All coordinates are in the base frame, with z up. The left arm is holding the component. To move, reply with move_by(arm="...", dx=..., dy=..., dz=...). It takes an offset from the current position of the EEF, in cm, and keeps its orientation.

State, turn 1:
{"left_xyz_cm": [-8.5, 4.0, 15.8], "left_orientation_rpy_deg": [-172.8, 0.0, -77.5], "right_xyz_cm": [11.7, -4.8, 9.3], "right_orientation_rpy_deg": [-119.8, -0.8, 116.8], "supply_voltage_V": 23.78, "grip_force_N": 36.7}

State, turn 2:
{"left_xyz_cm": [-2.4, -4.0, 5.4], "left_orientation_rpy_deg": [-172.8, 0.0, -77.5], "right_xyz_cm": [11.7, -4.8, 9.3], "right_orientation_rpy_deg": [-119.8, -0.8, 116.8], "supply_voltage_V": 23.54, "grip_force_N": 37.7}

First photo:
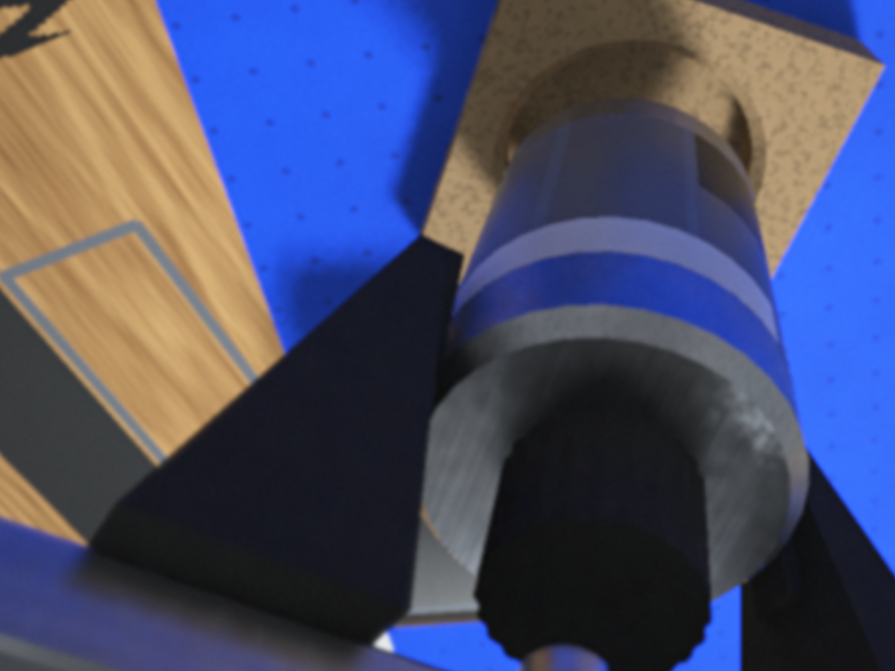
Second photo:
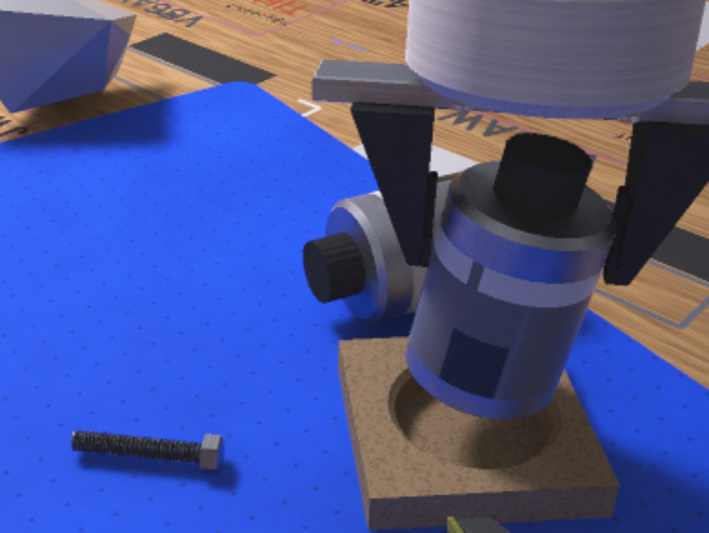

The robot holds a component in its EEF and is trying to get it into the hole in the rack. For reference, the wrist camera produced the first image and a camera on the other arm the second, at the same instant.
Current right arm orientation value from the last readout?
[-119.8, -0.8, 116.8]
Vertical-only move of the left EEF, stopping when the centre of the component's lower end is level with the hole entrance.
move_by(arm="left", dx=0.0, dy=0.0, dz=-1.0)
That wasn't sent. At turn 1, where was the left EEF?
[-8.5, 4.0, 15.8]
